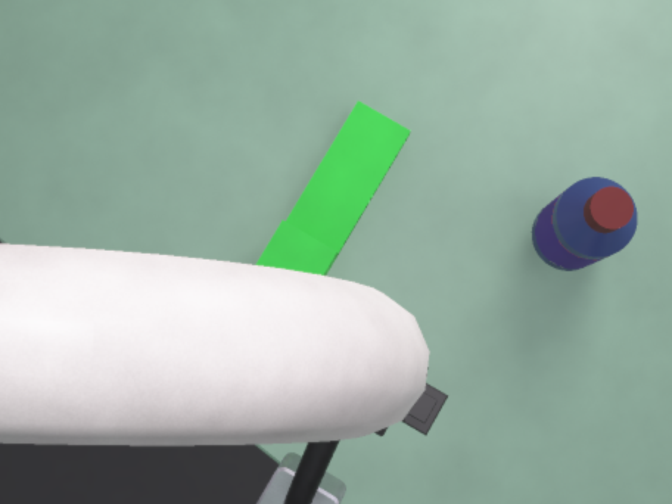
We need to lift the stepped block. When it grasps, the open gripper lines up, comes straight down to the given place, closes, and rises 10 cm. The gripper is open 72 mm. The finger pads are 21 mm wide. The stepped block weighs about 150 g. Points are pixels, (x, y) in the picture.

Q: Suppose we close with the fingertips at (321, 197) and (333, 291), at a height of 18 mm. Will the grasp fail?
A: Yes
